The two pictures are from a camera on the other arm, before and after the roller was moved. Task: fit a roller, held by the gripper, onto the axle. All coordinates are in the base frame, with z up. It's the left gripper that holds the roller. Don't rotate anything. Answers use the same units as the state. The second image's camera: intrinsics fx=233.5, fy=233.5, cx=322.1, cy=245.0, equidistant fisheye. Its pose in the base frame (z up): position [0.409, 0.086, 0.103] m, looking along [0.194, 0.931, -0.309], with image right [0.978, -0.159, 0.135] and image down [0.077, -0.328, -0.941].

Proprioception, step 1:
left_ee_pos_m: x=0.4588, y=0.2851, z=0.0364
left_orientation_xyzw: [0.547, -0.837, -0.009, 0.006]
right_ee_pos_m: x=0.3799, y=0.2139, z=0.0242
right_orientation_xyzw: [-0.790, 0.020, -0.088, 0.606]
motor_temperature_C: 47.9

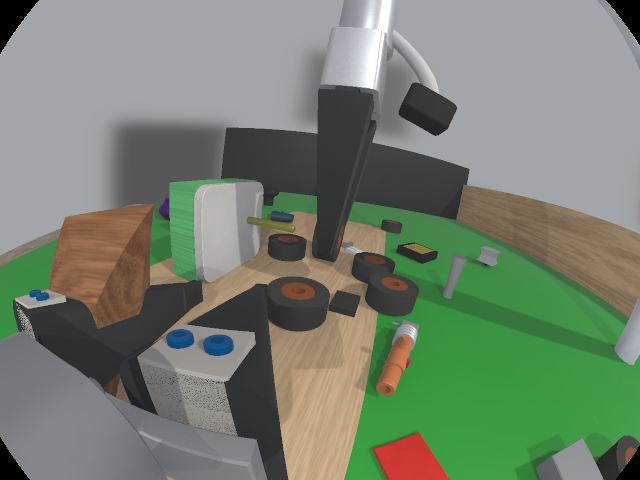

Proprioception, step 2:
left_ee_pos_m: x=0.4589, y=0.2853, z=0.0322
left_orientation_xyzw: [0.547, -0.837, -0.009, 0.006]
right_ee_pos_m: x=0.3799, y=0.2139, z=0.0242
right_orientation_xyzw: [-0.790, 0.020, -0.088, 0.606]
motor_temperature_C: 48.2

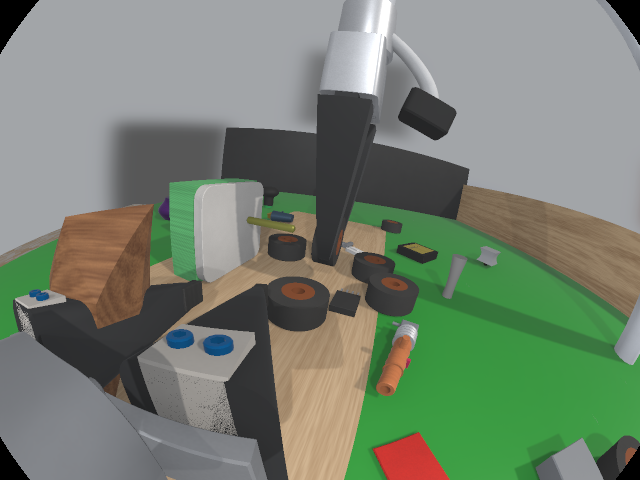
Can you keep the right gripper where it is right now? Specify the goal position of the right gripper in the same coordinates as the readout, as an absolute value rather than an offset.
x=0.3799, y=0.2139, z=0.0242
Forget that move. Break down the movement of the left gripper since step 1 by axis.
x=0.0001, y=0.0002, z=-0.0042
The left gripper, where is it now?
x=0.4589, y=0.2853, z=0.0322
